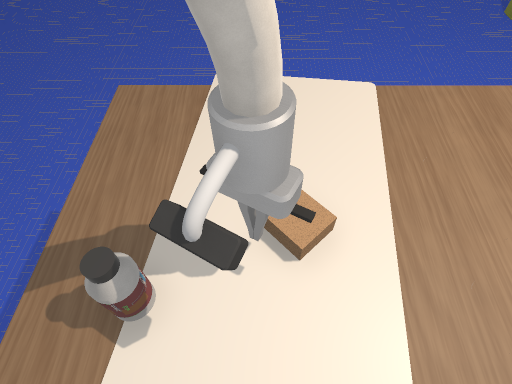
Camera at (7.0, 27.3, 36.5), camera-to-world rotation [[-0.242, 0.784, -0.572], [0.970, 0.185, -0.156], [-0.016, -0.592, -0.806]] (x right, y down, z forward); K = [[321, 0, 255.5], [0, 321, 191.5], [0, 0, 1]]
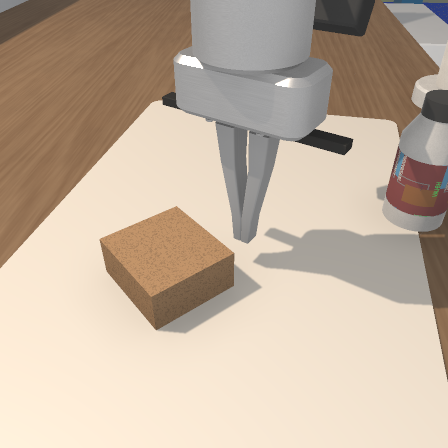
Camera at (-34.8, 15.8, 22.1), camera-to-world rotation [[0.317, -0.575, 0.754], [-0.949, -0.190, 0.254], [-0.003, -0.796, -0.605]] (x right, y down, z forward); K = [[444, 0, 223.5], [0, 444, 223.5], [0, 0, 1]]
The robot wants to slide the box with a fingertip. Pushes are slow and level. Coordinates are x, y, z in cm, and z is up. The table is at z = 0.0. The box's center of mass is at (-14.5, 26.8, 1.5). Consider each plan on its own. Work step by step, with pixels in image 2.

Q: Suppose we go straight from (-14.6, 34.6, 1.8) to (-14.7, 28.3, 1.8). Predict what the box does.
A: Center of mass: (167, 262)
Path: (69, 237) to (145, 256)
Looking along the push, its line passes 0.2 cm right of the center of mass.
The fingertip meets that side 32° from head-on, so it slides along it, and the force ends up right of the center of mass.
That turns it counterclockwise.
Answer: It slides, and turns counterclockwise by about 10° (seen from above).

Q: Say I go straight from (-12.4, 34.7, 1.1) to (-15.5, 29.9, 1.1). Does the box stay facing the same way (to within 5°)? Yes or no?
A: Center of mass: (167, 262)
Path: (86, 227) to (121, 266)
Looking along the push, its line passes 2.5 cm right of the center of mass.
Pushing on the right turns it counterclockwise.
Answer: No
